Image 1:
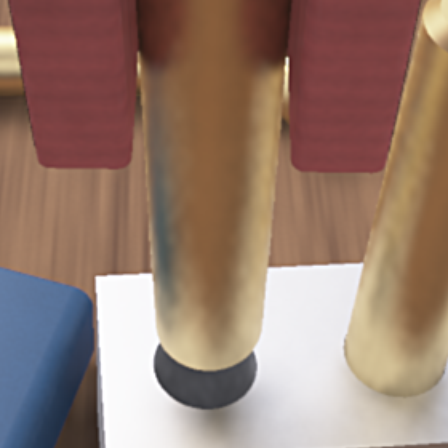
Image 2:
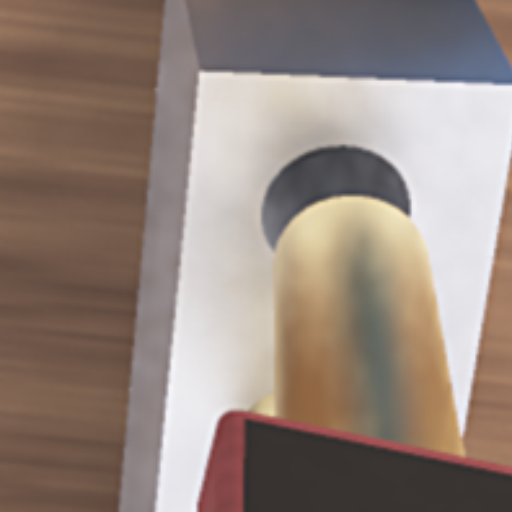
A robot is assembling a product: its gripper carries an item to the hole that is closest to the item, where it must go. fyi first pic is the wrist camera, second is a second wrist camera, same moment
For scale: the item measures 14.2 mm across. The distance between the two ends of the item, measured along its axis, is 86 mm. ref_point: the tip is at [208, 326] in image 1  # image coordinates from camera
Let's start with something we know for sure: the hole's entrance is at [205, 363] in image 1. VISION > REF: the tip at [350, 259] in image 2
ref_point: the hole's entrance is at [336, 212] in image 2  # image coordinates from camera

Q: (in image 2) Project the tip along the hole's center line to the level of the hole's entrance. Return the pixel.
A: [336, 212]

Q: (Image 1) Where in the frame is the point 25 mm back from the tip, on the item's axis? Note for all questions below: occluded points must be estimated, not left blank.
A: [210, 224]

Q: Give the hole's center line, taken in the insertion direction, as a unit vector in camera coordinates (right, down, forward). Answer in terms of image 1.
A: [-0.05, 0.70, 0.71]

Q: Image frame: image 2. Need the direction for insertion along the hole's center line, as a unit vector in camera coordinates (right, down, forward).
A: [-0.04, -0.39, 0.92]

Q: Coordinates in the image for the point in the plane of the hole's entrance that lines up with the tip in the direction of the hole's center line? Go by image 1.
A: [205, 363]

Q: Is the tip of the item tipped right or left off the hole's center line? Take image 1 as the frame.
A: right

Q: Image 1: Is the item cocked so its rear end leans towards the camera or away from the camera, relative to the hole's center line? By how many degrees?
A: 7.8° towards

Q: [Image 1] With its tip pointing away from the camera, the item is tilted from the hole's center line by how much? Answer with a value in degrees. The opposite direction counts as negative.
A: 7.8

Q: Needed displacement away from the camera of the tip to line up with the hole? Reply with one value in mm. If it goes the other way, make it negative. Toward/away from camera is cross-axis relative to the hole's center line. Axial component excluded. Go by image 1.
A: 0

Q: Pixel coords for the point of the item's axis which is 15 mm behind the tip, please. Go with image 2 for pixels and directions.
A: [358, 341]

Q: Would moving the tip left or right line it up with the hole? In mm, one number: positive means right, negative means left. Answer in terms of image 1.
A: 0

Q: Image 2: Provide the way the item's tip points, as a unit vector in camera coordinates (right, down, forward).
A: [0.08, -0.32, 0.94]

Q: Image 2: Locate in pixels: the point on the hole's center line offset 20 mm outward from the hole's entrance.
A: [371, 328]

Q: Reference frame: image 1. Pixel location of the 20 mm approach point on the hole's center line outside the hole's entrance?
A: [214, 273]

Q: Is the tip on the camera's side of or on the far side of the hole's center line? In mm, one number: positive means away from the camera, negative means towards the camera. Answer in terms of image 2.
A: 0
